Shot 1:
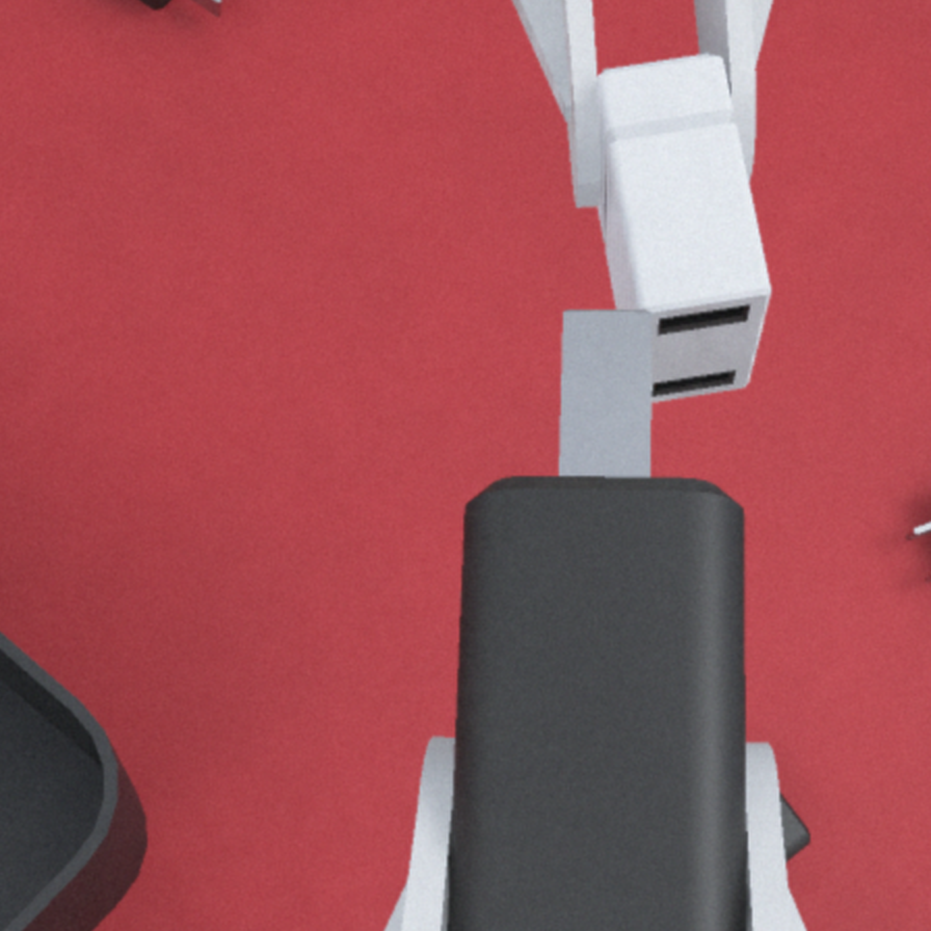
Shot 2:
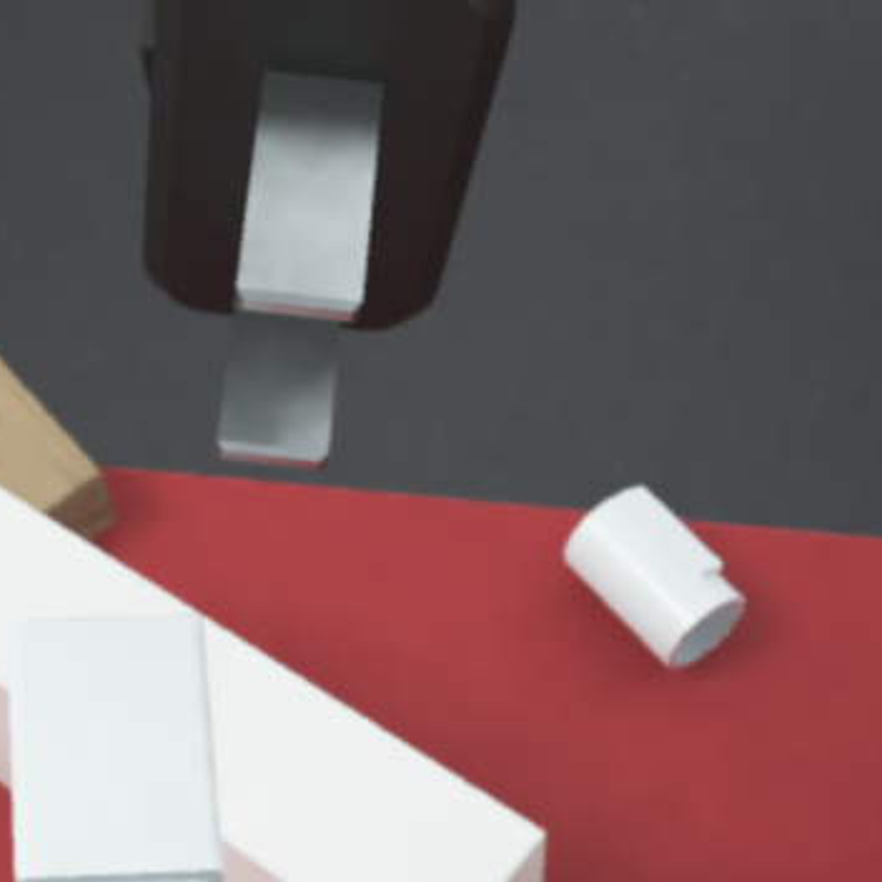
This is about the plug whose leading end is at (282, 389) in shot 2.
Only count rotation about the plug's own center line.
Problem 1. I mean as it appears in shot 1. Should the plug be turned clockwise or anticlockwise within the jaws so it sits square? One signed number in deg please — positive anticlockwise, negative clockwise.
0
